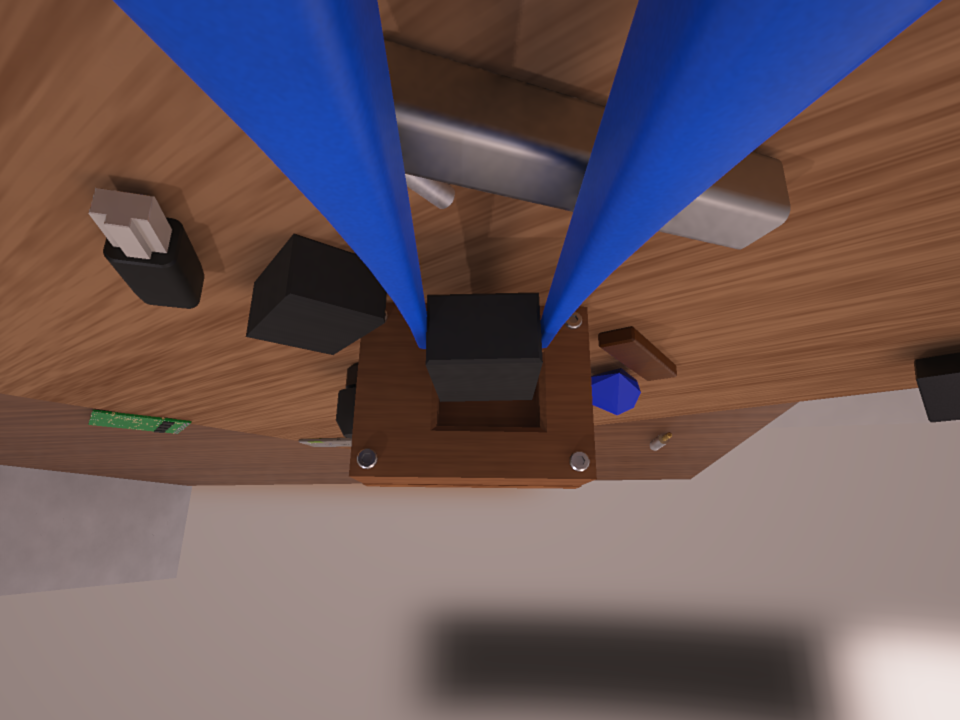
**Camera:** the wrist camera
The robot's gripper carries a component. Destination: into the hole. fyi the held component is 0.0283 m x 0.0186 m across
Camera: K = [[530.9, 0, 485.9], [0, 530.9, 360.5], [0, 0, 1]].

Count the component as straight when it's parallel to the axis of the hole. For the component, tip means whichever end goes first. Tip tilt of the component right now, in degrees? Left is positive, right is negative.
-2.8°
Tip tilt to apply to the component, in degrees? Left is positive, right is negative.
+2.8°
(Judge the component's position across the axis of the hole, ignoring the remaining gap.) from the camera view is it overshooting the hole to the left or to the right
to the left
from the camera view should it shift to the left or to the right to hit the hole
to the right
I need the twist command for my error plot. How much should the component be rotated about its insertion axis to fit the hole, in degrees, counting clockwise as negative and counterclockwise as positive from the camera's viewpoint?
-1.5°
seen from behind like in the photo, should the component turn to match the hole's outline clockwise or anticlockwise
clockwise
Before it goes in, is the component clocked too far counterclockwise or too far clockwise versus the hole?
counterclockwise
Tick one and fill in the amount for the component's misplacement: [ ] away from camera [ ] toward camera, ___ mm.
Away from camera, 2.8 mm
